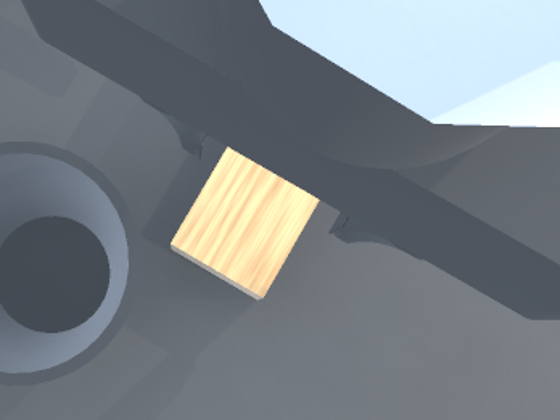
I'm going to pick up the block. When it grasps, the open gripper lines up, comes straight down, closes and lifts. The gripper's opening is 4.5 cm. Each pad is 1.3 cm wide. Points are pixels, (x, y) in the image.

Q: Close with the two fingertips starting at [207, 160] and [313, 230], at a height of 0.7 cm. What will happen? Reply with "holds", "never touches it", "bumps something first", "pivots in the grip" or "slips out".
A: holds
